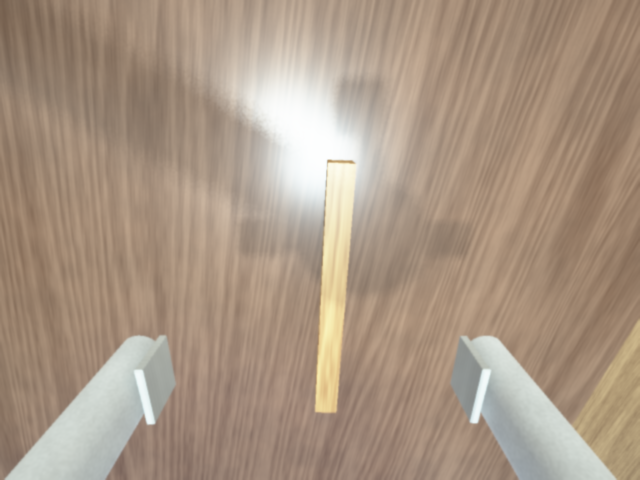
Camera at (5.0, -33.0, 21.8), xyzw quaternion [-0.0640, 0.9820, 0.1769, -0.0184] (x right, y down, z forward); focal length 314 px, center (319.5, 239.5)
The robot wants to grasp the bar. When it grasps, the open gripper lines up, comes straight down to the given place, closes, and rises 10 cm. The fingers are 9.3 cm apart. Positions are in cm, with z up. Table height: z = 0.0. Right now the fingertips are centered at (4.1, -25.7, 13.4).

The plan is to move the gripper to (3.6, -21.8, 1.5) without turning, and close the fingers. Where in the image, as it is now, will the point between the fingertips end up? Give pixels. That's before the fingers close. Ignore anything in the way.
(314, 287)

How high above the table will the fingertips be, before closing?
1.5 cm

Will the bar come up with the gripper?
Yes
